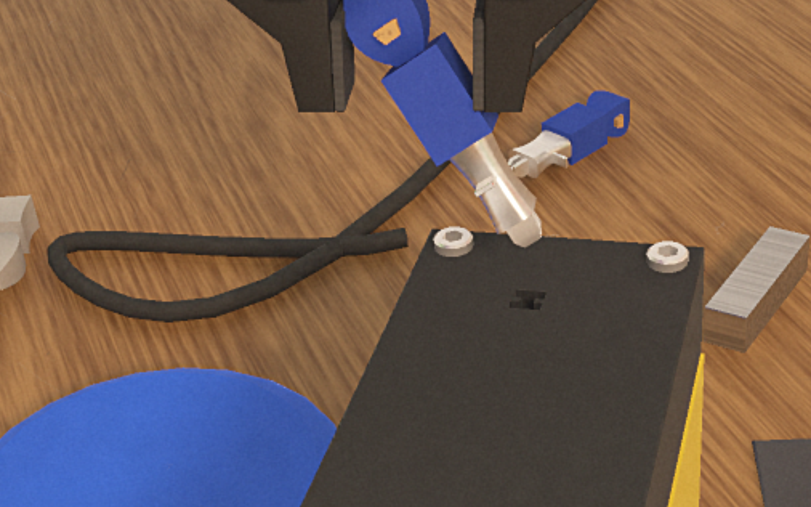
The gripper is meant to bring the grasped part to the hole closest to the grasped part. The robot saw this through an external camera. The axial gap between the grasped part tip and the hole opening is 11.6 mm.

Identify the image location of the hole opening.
(527, 299)

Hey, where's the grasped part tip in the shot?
(533, 240)

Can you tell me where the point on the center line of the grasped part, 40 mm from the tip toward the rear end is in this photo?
(395, 27)

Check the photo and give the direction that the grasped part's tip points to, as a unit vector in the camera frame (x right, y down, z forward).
[0.56, 0.80, 0.23]

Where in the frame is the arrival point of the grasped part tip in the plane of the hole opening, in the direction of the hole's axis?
(535, 300)

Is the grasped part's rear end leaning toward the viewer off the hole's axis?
No

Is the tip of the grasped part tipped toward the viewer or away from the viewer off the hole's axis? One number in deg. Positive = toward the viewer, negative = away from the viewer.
19

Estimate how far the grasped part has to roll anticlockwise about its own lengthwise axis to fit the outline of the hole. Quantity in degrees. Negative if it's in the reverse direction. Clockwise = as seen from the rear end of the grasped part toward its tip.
-13

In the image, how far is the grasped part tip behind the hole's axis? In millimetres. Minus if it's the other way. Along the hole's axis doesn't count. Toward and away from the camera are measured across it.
0

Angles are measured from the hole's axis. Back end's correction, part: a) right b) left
a

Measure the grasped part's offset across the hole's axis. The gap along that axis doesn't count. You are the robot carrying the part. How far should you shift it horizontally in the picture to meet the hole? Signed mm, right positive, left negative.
-1 mm

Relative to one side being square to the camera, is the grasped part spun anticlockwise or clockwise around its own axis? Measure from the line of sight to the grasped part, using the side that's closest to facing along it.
Clockwise

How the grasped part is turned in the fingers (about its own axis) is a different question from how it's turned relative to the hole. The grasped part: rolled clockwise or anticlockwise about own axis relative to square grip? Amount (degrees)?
Clockwise, 3 deg
